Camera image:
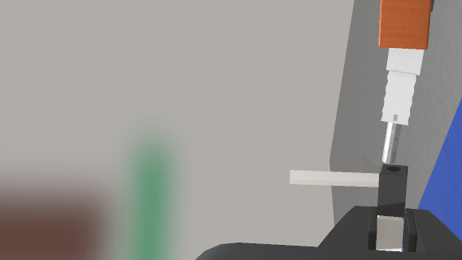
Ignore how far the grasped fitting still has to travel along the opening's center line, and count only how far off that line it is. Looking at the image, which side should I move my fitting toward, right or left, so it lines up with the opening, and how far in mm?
Right, 1.7 mm
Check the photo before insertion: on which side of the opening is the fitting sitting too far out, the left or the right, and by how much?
The left, 1.7 mm
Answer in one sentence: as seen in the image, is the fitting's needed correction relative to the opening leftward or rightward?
Its needed correction is rightward.
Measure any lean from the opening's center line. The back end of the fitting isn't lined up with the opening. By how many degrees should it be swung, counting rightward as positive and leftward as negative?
-6°
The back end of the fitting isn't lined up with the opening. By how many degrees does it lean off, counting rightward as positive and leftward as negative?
+6°
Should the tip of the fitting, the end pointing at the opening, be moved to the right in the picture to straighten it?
Yes
